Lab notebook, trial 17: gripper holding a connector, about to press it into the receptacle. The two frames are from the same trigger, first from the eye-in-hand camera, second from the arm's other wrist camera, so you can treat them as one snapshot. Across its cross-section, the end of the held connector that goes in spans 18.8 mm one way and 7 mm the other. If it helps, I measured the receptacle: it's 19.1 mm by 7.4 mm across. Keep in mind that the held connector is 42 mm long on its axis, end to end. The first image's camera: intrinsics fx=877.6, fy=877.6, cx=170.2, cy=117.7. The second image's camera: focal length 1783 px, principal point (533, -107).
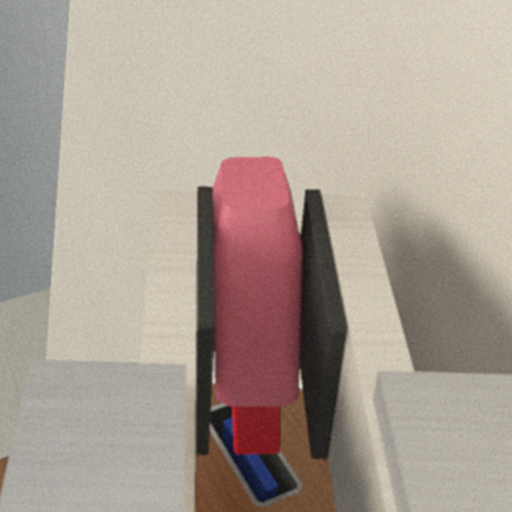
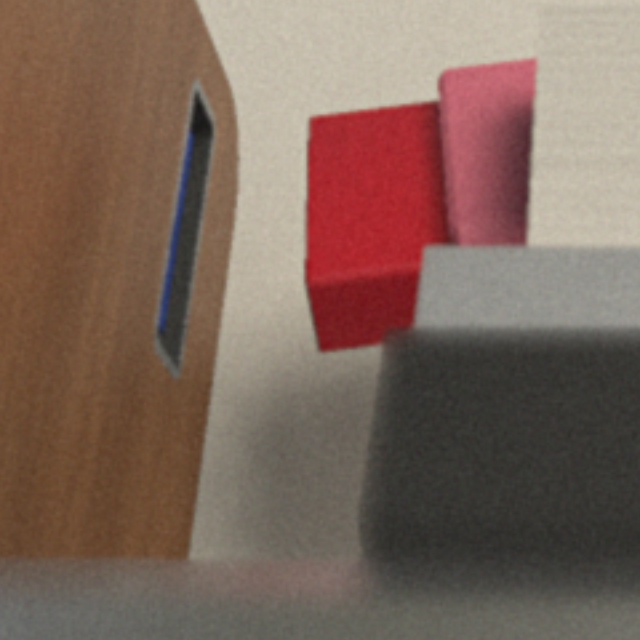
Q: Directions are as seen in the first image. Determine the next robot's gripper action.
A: Tilt the connector's tail end 5 degrees to the right and 8 degrees nearer to the camera, pivoting on its tip. Twist it 27 degrees anticlockwise, as seen from its tail end. Then guide it straight in.
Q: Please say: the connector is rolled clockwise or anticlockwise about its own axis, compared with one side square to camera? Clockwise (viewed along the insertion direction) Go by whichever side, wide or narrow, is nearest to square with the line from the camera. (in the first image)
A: anticlockwise
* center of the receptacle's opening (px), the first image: (250, 449)
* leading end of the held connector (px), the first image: (254, 411)
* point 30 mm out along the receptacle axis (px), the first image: (264, 317)
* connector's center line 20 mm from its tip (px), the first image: (253, 308)
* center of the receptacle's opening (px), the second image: (186, 226)
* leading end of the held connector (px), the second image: (312, 229)
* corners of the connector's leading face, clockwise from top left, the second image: (307, 112), (320, 184), (318, 358), (303, 281)
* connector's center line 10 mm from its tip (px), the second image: (450, 211)
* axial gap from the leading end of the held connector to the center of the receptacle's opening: 0.0092 m
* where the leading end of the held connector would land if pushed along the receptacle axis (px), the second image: (186, 226)
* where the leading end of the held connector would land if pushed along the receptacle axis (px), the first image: (250, 449)
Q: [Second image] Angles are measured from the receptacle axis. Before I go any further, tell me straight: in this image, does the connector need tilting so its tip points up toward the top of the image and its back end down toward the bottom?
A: Yes
